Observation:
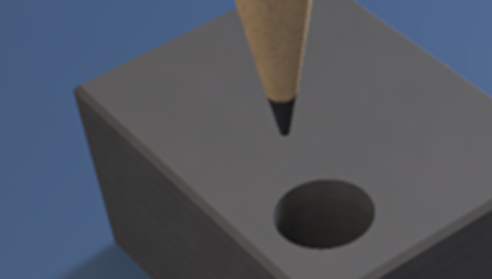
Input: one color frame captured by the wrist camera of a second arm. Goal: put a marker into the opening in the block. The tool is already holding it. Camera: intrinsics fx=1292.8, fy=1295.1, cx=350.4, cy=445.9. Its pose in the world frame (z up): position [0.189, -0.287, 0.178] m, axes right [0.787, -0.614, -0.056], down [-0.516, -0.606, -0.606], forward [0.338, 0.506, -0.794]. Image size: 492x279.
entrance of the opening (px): [324, 213]
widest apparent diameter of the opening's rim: 102 px
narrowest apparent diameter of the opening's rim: 70 px
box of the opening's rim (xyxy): [273, 179, 375, 249]
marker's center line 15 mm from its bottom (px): [278, 51]
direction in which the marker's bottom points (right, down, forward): [0.02, 0.56, 0.83]
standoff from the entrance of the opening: 14.4 mm
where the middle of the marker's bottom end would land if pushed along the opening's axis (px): [293, 205]

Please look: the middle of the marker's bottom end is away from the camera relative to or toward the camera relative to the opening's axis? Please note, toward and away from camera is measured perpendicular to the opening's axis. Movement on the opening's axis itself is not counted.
away

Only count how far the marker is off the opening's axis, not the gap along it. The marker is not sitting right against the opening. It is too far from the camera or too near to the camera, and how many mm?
Too far from the camera, by 2.7 mm.

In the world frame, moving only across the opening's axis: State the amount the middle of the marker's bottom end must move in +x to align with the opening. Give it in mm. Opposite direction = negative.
+2.5

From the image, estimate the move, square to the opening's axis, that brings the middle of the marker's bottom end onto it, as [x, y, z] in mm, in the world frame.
[2.5, -4.8, 0.0]

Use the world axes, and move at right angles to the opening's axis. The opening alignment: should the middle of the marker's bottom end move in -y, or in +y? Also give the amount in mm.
-y, 4.8 mm

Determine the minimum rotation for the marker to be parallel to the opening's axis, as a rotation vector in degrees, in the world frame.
[-4, 0, 0]

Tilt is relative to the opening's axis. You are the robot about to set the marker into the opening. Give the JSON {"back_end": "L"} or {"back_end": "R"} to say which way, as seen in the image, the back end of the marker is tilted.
{"back_end": "R"}

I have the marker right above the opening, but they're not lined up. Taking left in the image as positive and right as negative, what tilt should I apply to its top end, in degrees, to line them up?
1.7°

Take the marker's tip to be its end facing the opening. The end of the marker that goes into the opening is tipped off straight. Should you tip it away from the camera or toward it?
toward
